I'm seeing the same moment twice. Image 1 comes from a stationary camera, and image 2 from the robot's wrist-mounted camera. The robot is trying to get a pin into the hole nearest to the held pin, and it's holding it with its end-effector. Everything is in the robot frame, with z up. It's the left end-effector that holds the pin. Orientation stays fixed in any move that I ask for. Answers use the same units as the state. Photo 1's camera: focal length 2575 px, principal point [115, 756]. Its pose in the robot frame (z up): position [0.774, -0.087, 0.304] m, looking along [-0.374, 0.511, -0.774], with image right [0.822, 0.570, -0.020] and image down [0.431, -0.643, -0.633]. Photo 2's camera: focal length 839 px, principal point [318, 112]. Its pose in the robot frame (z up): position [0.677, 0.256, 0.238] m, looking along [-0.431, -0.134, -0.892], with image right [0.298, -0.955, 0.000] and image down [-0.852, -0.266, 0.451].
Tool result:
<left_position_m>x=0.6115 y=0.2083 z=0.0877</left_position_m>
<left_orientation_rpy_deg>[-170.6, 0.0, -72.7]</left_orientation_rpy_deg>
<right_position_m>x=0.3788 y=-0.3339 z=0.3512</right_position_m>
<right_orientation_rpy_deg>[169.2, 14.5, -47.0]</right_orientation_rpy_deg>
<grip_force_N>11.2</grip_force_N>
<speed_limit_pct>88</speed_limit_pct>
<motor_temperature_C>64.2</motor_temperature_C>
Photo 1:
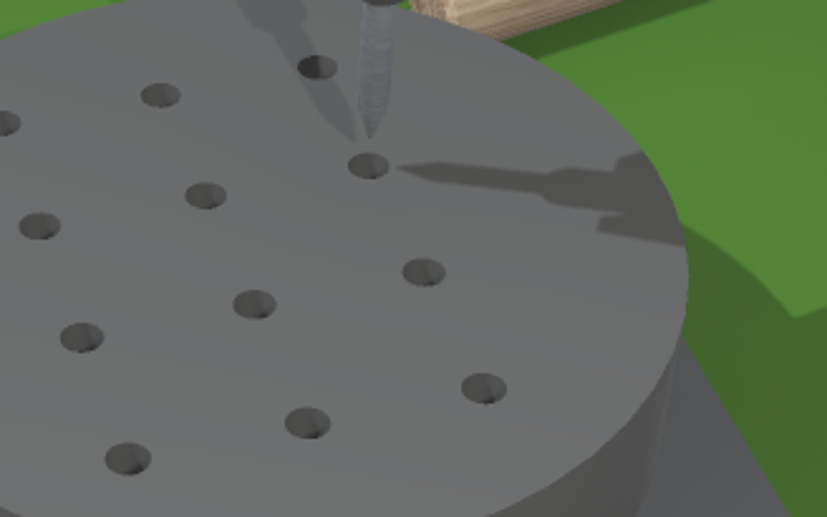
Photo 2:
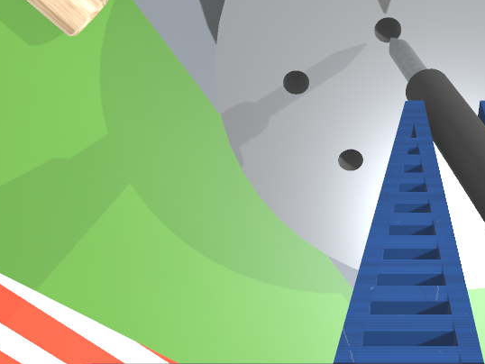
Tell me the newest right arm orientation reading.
[169.2, 14.5, -47.0]
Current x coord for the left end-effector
0.6115
